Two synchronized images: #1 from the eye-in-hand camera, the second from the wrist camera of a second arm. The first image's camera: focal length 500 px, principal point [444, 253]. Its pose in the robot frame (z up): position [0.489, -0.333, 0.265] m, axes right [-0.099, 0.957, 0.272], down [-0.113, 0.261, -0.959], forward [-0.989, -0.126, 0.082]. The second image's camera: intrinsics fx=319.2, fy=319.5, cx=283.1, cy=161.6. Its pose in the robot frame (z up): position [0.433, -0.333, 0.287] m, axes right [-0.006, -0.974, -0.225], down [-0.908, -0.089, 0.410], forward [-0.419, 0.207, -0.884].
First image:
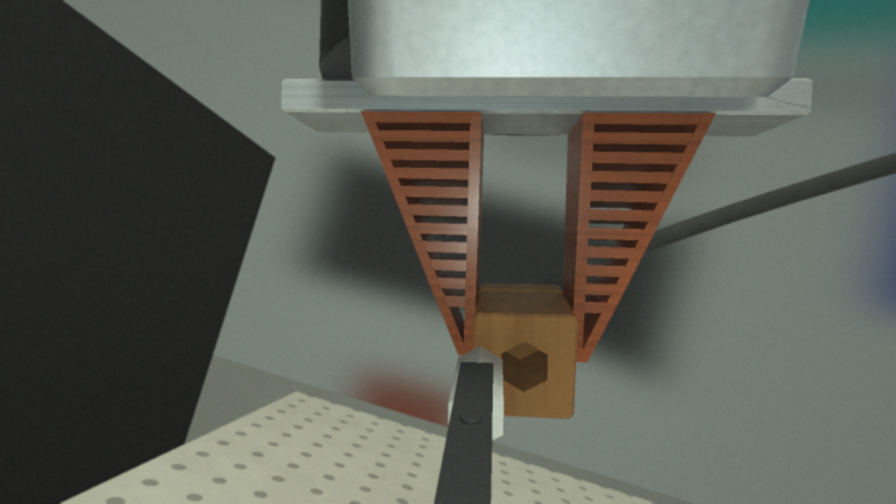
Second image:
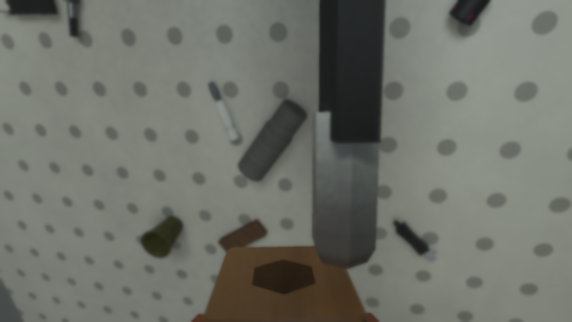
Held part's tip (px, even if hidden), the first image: [480, 365]
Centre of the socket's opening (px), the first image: [524, 367]
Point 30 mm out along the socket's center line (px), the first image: [538, 474]
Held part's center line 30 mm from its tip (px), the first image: [470, 476]
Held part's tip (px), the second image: [342, 257]
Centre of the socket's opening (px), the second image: [283, 274]
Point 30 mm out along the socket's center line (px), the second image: [280, 28]
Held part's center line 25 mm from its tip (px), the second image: [345, 46]
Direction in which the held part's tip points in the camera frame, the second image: [0.01, 0.99, 0.15]
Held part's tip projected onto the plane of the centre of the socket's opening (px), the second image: [341, 277]
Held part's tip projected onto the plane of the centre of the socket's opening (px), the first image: [480, 359]
